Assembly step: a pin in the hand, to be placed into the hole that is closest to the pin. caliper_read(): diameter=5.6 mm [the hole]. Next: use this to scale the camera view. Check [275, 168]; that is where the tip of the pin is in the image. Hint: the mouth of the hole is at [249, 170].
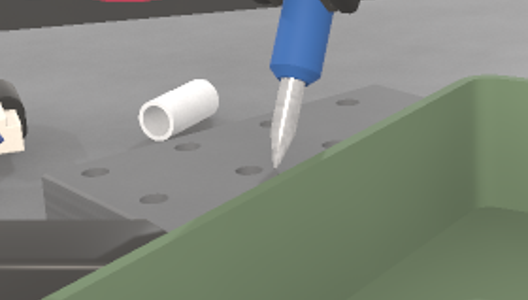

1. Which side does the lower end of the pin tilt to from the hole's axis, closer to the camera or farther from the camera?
closer

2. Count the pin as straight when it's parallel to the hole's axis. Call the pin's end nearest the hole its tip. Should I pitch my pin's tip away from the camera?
Yes.

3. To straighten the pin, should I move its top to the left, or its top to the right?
Top to the left

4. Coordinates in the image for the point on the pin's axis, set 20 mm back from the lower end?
[294, 72]

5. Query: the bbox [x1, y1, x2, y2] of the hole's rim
[235, 165, 263, 175]

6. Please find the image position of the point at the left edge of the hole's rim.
[235, 171]

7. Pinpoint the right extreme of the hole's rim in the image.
[263, 169]

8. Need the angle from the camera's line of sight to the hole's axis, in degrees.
71.1

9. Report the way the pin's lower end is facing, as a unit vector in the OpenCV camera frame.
[-0.19, 0.96, -0.22]

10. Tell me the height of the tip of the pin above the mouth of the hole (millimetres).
0

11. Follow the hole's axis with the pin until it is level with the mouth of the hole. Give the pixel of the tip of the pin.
[275, 170]

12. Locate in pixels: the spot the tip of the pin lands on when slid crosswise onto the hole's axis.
[249, 168]
